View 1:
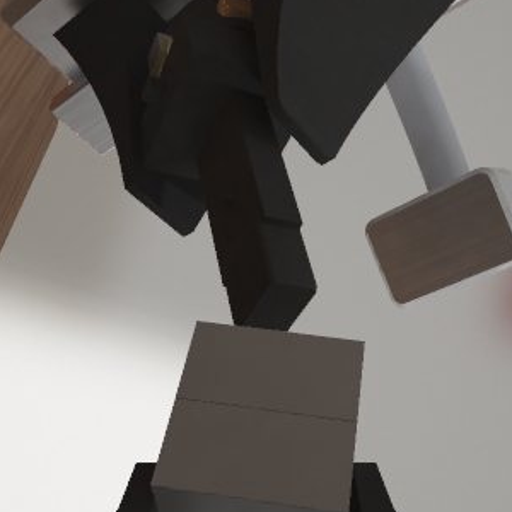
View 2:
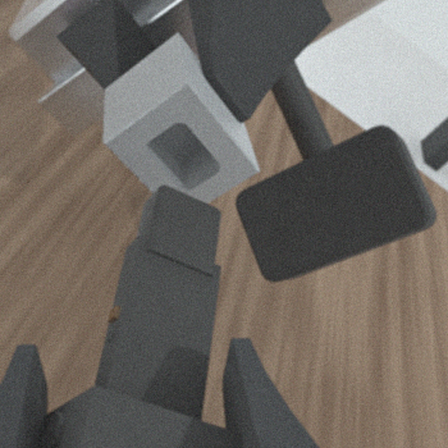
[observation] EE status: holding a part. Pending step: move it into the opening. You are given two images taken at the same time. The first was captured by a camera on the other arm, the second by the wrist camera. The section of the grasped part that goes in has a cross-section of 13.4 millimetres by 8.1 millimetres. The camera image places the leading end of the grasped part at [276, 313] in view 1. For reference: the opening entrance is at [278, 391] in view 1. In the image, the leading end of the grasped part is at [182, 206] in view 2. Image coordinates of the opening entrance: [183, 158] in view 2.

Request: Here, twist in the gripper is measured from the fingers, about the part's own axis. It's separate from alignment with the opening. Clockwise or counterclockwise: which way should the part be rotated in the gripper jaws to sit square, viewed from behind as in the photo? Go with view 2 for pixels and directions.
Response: Counterclockwise
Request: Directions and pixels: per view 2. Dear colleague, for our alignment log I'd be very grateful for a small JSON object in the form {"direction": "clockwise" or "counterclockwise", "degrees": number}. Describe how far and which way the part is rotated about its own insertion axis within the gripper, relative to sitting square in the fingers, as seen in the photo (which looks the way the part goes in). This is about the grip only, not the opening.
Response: {"direction": "clockwise", "degrees": 25}
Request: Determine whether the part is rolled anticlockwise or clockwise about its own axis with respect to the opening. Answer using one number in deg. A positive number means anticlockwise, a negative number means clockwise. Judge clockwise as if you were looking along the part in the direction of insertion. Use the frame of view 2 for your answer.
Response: 25
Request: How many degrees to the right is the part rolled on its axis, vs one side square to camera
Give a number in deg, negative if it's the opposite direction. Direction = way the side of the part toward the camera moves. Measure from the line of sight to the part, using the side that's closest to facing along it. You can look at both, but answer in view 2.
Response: 23
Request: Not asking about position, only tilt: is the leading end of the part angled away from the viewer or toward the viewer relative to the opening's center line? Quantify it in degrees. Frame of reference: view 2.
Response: toward, 14°
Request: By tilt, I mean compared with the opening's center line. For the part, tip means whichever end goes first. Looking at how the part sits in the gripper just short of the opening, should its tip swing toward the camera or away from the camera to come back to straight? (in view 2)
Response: Its tip should swing 14° away from the camera.
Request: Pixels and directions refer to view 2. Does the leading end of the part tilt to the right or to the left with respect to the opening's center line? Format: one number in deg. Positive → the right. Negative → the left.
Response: 15
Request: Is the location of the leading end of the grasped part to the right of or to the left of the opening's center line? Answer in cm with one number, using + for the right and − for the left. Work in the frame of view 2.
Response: -0.2
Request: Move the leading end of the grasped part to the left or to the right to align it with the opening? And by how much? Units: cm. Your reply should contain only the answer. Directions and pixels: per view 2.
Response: right, 0.2 cm
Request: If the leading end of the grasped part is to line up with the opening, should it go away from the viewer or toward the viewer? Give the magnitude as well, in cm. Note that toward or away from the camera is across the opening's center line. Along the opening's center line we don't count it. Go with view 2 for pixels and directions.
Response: toward, 0.2 cm
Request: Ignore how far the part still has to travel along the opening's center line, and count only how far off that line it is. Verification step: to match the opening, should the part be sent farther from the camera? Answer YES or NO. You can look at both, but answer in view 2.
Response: NO
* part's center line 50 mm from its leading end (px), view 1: [221, 99]
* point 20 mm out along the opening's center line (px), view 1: [296, 288]
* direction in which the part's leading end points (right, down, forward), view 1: [0.19, 0.82, -0.55]
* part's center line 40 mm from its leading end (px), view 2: [145, 414]
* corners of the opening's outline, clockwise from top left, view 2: [141, 146], [181, 118], [224, 169], [185, 193]
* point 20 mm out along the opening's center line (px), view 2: [193, 219]
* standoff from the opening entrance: 1.4 cm
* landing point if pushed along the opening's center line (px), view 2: [177, 166]
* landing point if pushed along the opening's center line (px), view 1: [261, 385]
